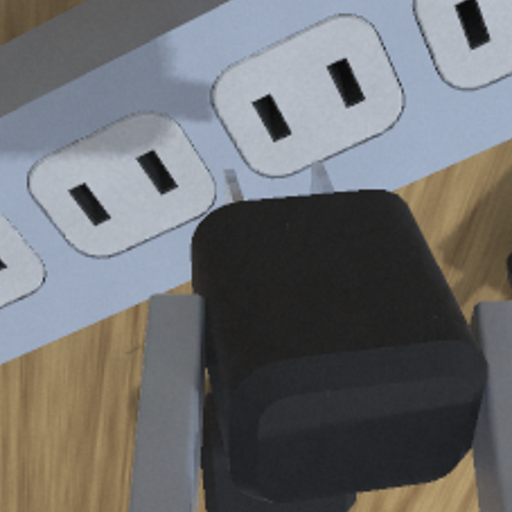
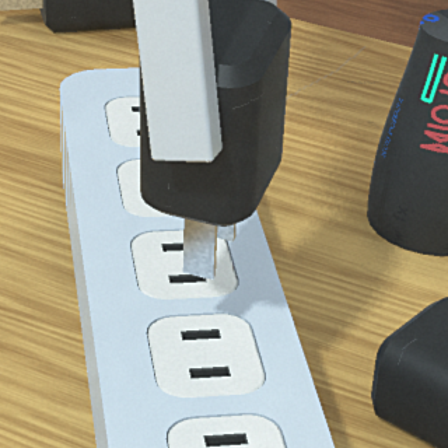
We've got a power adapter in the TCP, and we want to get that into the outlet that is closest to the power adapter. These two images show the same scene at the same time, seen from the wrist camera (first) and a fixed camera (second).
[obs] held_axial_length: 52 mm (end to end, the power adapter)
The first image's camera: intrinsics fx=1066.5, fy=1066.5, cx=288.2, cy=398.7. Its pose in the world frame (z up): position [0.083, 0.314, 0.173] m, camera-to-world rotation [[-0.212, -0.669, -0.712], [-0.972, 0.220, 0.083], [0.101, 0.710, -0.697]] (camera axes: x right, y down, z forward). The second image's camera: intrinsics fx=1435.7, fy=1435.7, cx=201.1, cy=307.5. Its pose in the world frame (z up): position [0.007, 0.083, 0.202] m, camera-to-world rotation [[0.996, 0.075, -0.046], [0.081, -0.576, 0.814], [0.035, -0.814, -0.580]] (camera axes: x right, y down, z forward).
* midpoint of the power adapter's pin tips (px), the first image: [272, 182]
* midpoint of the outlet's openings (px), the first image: [308, 100]
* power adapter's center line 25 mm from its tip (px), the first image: [310, 289]
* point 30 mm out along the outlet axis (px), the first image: [334, 214]
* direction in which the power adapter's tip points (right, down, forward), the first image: [-0.20, -0.69, 0.70]
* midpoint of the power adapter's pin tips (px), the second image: [209, 256]
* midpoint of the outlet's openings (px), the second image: [205, 353]
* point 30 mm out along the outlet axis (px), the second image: [210, 228]
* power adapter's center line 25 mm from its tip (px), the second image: [213, 153]
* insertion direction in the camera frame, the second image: [-0.03, 0.81, 0.58]
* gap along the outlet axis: 18.6 mm
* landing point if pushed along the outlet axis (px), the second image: [206, 330]
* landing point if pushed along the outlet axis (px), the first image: [261, 115]

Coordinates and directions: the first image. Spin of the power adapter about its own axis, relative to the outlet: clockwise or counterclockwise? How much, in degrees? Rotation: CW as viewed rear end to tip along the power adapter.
27° clockwise

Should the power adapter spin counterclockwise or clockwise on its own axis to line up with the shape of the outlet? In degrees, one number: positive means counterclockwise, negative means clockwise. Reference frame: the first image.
27

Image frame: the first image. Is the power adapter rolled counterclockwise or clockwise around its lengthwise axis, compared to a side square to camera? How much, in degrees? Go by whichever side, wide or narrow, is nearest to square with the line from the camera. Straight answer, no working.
18° clockwise

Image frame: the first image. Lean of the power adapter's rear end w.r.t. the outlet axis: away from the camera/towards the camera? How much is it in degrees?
0°

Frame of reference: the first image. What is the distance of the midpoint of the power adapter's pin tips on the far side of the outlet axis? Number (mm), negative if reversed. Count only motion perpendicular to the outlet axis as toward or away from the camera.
0.8

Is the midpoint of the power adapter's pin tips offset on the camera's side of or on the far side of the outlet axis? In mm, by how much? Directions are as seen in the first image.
0.8 mm to the far side

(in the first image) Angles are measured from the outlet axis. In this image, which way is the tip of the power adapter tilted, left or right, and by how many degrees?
Left, 6 degrees

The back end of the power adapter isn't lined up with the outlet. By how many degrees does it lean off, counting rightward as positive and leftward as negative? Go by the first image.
+6°
